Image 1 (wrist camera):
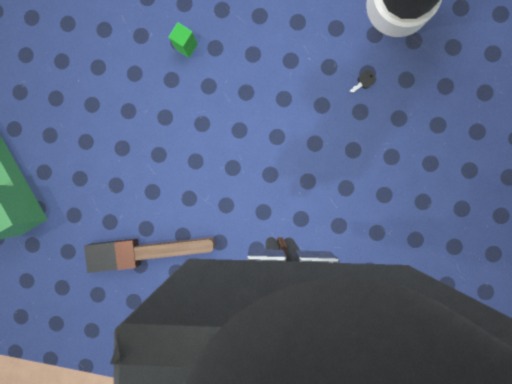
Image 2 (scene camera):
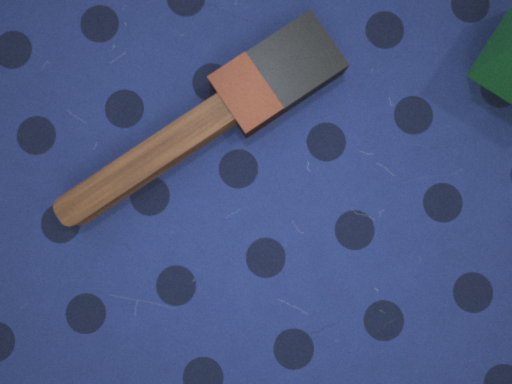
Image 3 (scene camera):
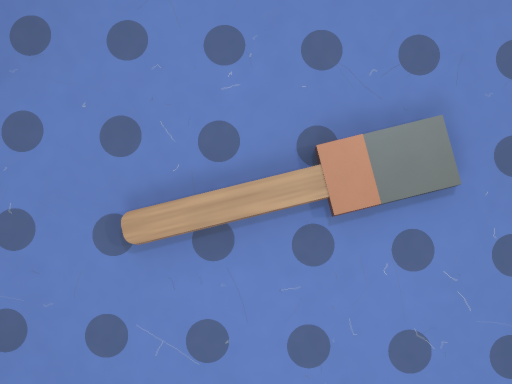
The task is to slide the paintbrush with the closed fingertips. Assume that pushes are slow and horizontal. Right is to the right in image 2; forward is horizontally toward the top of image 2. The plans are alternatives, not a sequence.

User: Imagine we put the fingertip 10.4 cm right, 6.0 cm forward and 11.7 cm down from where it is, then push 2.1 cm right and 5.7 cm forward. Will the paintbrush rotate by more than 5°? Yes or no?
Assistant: Yes

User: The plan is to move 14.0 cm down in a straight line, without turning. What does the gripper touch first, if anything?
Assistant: The table

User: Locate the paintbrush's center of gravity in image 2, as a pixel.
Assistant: (220, 113)
